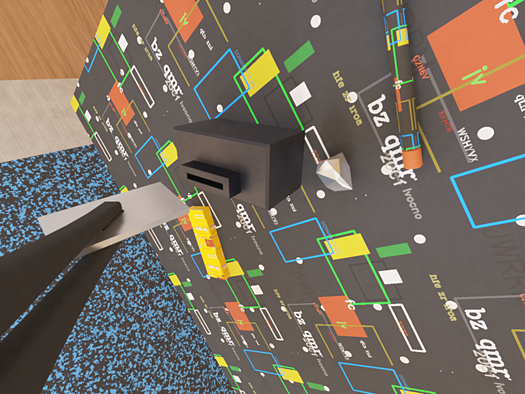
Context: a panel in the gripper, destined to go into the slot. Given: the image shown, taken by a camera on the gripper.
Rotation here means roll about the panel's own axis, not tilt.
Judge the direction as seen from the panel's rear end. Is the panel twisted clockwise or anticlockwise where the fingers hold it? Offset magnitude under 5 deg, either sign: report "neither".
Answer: Clockwise
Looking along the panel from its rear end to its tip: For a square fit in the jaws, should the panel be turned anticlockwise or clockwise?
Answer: Anticlockwise
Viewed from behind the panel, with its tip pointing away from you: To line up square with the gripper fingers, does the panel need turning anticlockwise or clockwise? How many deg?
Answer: Anticlockwise, 9.7 deg
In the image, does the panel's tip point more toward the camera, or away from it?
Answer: Away
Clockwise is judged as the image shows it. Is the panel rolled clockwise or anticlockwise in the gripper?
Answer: Clockwise
